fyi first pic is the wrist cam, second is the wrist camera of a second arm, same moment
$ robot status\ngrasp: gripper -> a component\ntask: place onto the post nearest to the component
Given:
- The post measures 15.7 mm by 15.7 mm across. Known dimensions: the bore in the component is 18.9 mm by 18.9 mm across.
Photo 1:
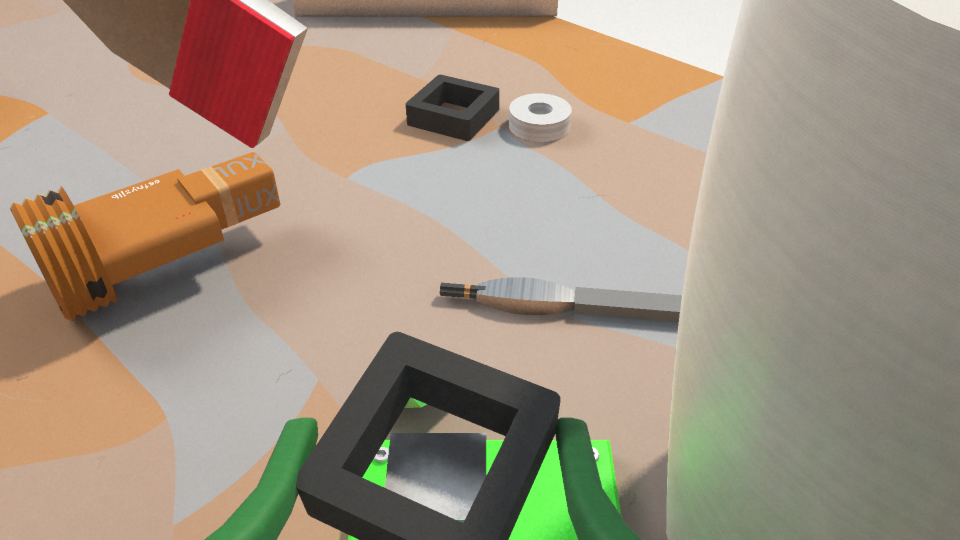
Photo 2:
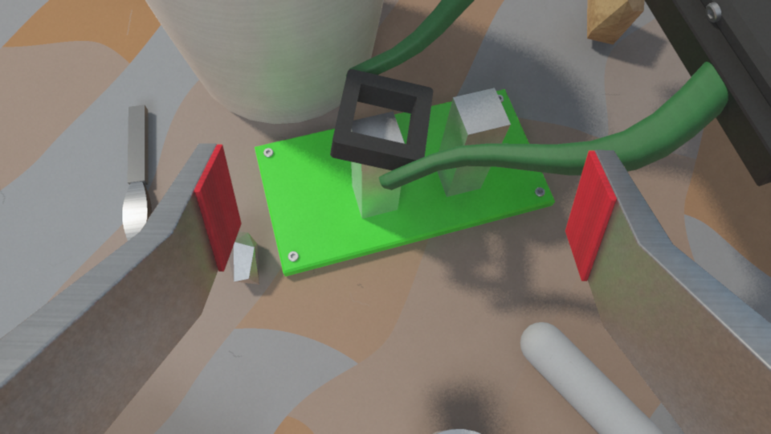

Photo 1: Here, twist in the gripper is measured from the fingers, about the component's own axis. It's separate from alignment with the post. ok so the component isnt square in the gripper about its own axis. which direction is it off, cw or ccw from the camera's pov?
cw
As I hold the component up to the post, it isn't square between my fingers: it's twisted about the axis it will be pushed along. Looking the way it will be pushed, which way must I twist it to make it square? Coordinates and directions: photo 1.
Counterclockwise
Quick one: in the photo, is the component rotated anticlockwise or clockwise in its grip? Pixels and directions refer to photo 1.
It's rotated clockwise in its grip.
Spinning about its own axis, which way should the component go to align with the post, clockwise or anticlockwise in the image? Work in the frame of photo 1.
It should go anticlockwise.
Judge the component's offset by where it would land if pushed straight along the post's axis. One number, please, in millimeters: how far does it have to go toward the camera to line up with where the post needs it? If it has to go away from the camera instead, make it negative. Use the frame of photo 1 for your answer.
-1 mm
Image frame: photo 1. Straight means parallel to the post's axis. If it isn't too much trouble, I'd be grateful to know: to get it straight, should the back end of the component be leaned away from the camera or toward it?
Away
